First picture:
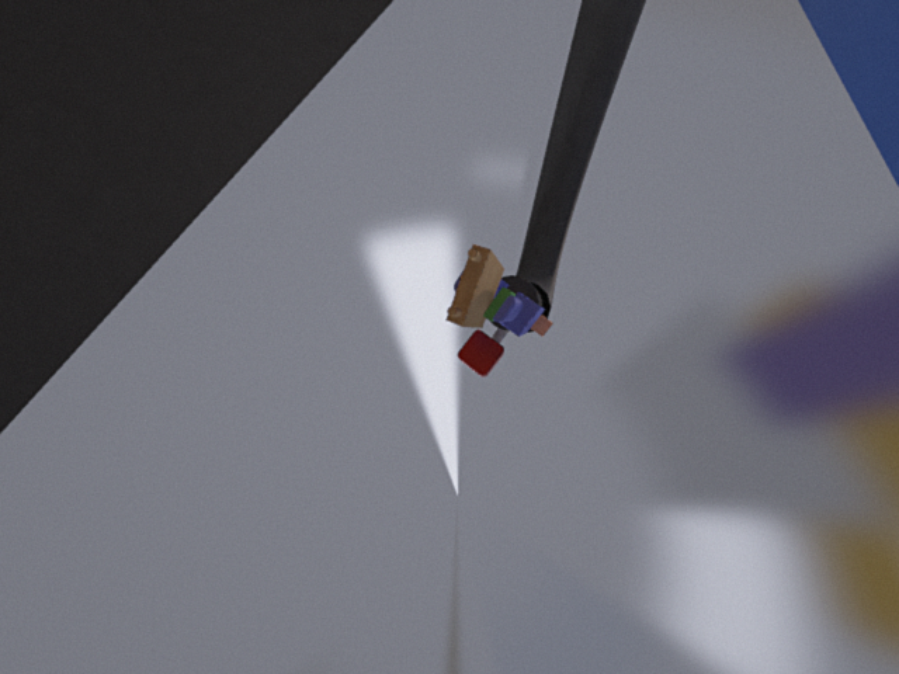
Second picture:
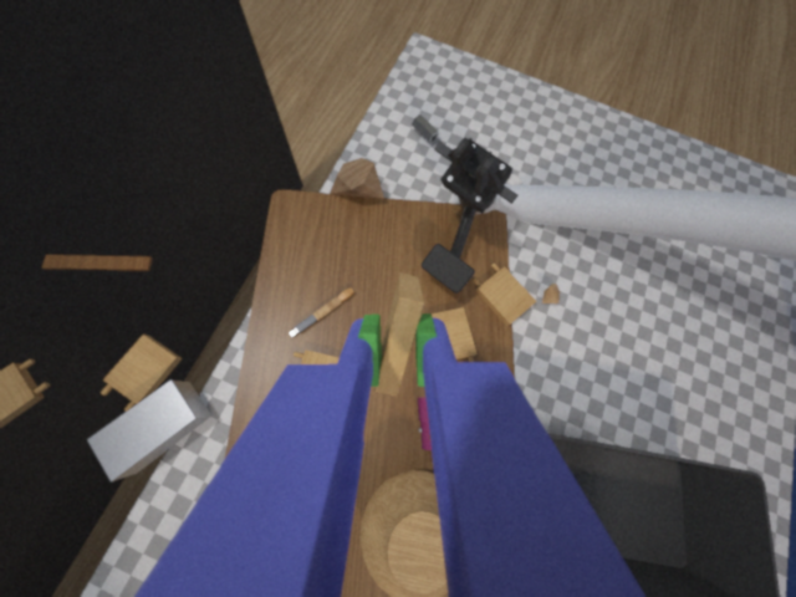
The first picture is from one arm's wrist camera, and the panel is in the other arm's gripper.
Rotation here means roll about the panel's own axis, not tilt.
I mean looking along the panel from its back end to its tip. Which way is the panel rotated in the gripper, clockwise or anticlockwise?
clockwise
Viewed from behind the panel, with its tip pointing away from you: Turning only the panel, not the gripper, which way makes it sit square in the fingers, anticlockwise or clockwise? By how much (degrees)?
15 degrees anticlockwise
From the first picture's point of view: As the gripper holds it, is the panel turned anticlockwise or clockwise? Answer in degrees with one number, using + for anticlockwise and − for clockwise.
+15
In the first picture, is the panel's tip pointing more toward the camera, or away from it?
toward
